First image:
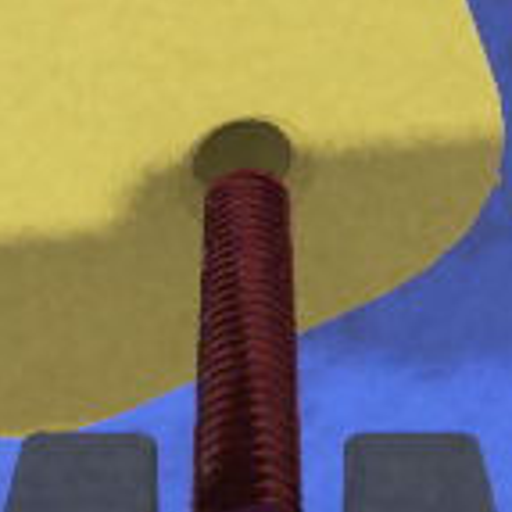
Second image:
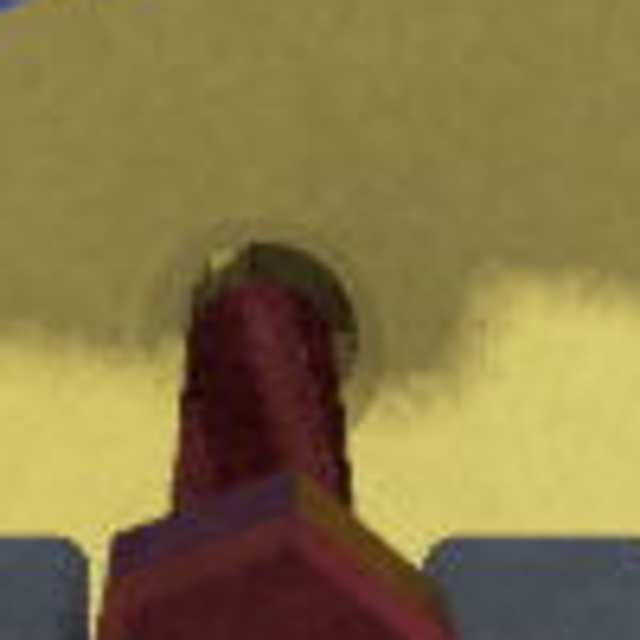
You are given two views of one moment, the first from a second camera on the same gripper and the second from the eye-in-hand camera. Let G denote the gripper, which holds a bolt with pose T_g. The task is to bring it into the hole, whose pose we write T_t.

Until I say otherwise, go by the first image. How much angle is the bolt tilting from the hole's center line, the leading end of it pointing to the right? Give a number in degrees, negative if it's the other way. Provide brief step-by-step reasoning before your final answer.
Leading end at (247,201)
30 mm back along its center line: (247,466)
If it were straight, that would be at (341,456)
The difference has a component of 91.7 px to the left
At about 13.97 px/mm, that's 91.7 / 13.97 = 6.6 mm
Its rear end leans asin(6.6 / 30) = 13° that way, so its leading end points to the right
Final answer: 13
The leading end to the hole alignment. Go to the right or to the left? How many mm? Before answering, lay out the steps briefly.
Leading end at (247,201), hole at (247,173)
Gap along the axis ≈ 3.4 mm
Pushed straight in, it lands at (239,178)
Its miss has a component of 8.9 px to the left
Scale that way ≈ 11.01 px/mm
Offset = 8.9 / 11.01 = 0.8 mm
Final answer: 0.8 mm right
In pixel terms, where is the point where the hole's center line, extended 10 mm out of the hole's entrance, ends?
(273,243)
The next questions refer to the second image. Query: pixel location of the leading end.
(260,353)
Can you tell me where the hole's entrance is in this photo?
(262,341)
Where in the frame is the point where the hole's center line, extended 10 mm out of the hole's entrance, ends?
(215,398)
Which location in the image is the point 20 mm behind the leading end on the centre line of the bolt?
(261,483)
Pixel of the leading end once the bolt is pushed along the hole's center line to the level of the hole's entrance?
(275,335)
